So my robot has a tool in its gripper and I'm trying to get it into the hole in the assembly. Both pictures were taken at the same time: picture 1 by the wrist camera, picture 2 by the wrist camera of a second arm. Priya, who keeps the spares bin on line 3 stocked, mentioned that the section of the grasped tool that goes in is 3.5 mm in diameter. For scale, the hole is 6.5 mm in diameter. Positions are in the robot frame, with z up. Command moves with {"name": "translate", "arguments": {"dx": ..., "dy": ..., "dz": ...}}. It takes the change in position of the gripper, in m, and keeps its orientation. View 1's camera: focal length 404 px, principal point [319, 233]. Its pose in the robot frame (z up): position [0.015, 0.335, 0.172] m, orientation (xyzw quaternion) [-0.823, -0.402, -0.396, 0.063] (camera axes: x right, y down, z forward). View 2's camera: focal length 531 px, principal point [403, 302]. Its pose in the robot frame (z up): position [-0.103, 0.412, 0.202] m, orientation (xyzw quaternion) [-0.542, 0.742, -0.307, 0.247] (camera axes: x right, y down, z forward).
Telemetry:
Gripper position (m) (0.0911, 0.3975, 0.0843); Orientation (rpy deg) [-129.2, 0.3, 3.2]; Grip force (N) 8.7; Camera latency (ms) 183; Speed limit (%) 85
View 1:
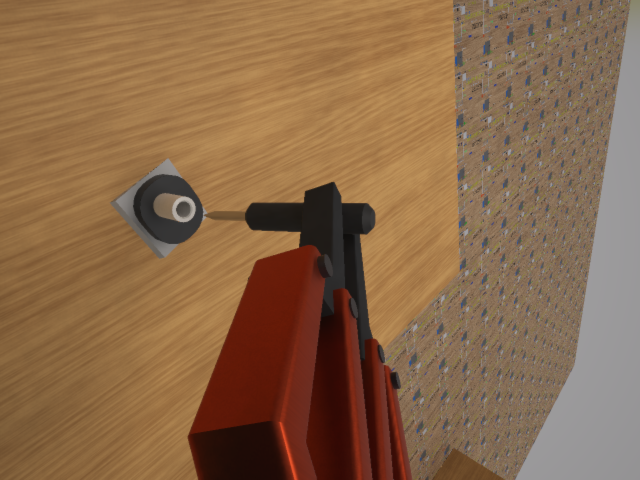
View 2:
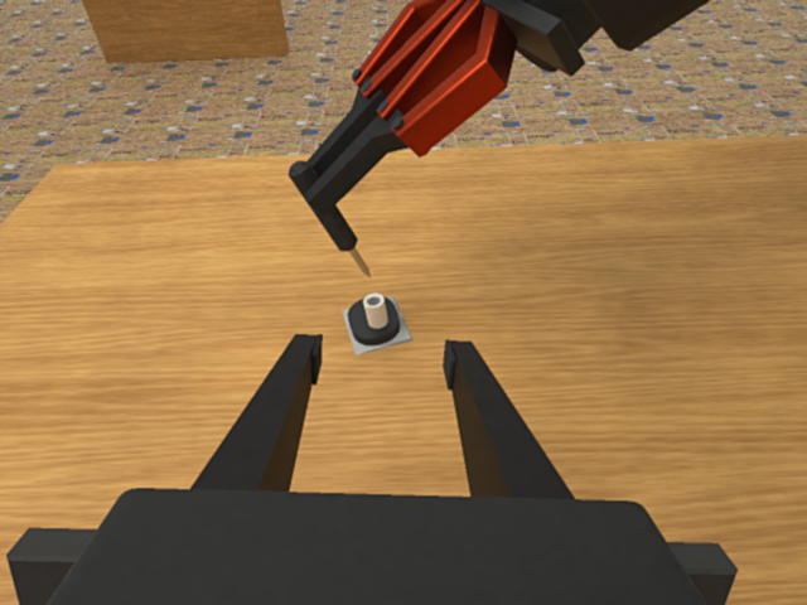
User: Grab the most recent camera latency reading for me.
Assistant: 183 ms
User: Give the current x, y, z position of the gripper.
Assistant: (0.0911, 0.3975, 0.0843)
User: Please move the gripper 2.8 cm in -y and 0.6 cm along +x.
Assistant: {"name": "translate", "arguments": {"dx": 0.0060, "dy": -0.0280, "dz": 0.0000}}
